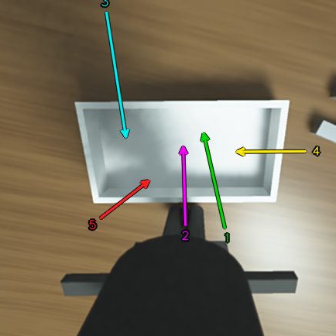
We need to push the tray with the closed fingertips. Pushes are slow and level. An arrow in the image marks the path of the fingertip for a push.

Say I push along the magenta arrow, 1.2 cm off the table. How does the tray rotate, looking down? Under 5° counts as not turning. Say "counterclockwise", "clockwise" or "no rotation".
no rotation
